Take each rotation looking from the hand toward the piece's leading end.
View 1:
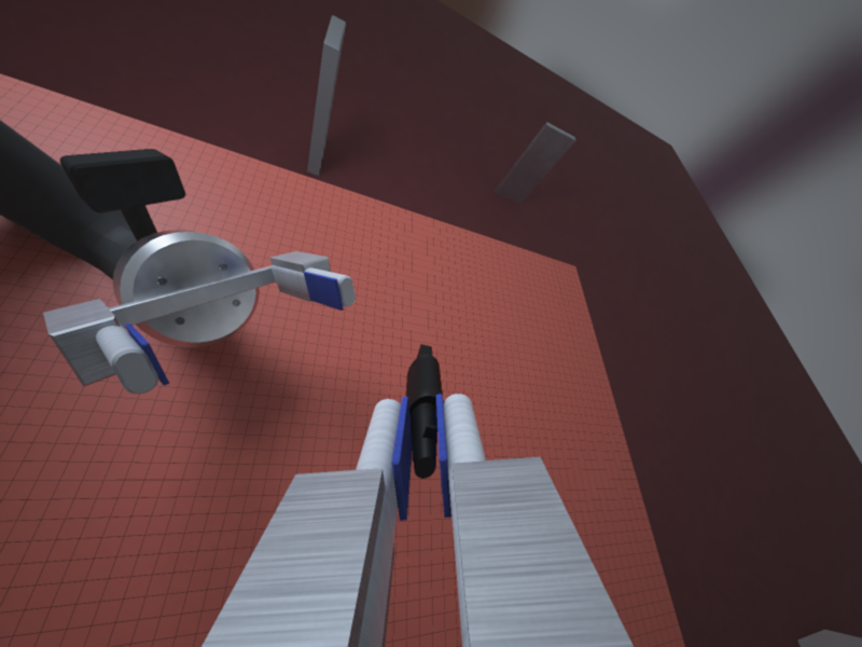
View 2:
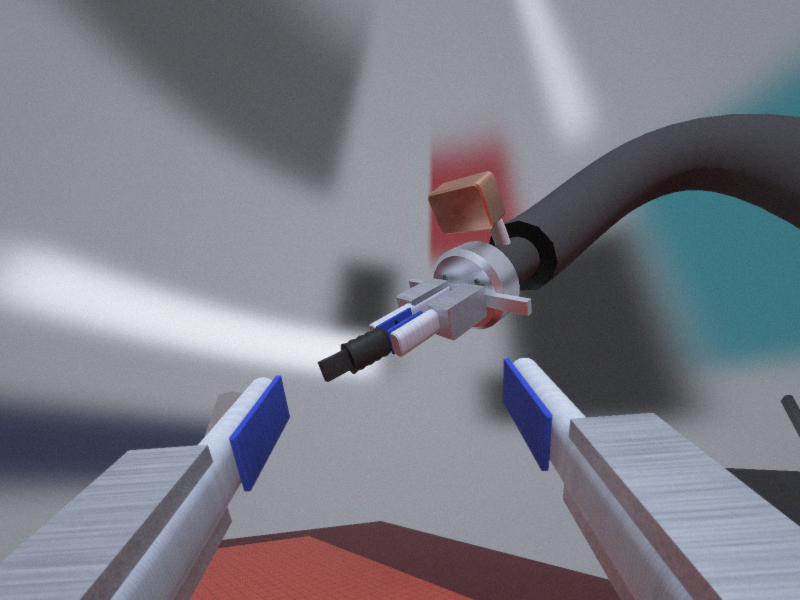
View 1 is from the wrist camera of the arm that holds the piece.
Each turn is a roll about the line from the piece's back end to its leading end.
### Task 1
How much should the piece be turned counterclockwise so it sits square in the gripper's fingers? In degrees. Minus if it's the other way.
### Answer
21.2
